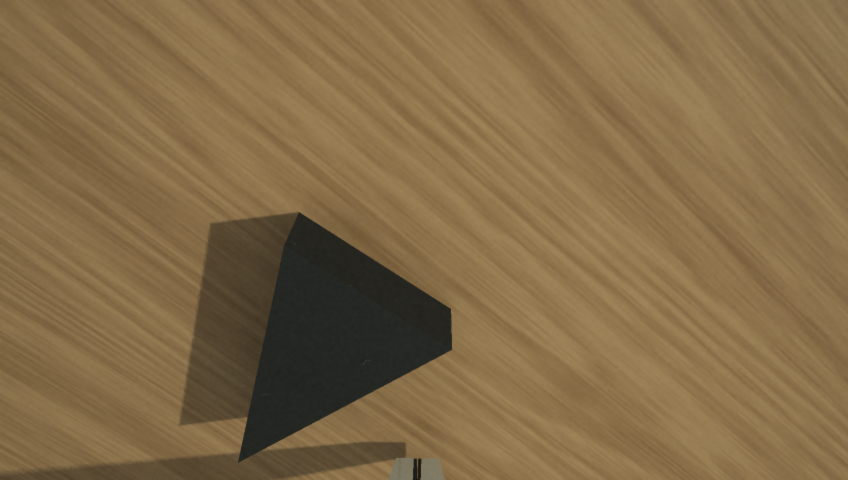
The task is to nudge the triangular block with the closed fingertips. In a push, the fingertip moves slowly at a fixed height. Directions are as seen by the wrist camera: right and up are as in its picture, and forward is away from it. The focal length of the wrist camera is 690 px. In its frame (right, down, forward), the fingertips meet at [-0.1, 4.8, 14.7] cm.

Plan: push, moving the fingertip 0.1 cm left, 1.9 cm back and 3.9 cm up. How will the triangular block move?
It slides, and turns counterclockwise by about 35° (seen from above).

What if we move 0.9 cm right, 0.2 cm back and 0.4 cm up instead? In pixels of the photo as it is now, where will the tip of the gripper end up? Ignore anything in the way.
[462, 450]

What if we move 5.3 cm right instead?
[668, 466]
